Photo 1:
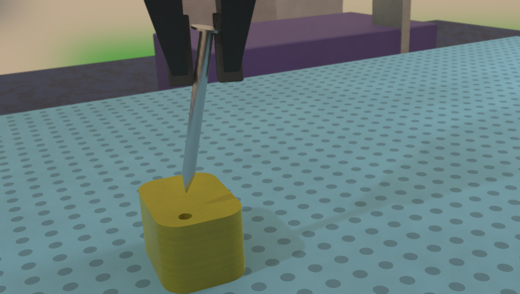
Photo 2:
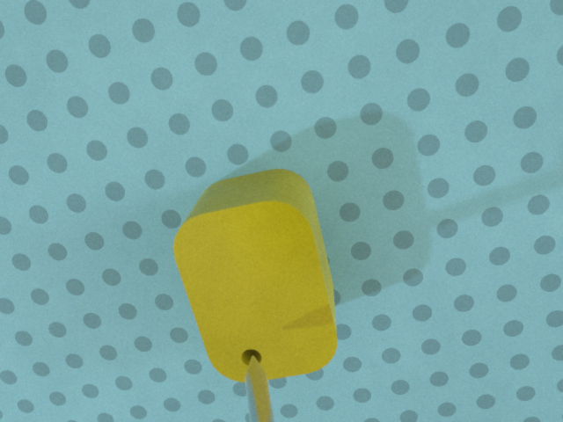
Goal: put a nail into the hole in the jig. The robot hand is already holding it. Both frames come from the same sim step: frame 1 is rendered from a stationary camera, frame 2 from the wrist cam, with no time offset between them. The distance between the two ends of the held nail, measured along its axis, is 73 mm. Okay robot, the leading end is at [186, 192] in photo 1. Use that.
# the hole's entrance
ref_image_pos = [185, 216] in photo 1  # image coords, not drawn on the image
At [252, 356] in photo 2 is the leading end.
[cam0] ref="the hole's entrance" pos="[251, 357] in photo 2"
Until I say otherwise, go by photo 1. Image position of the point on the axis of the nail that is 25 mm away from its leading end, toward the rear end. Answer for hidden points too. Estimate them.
[192, 139]
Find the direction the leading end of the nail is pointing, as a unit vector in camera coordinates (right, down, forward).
[-0.16, 0.94, 0.31]
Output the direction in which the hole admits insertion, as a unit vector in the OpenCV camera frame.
[0.04, 0.94, 0.34]
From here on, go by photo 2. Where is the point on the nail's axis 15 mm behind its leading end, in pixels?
[258, 392]
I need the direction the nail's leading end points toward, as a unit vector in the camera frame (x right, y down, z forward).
[-0.14, -0.36, 0.92]
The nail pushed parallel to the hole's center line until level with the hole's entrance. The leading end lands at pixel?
[256, 339]
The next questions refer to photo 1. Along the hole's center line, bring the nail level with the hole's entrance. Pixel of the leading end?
[187, 209]
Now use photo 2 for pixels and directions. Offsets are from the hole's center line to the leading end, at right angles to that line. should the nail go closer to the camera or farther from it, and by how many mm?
farther from the camera, 6.7 mm
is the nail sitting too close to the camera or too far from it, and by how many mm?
too close to the camera, 6.7 mm
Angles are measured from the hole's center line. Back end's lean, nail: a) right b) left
a
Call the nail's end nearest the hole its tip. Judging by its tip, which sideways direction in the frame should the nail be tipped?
Right
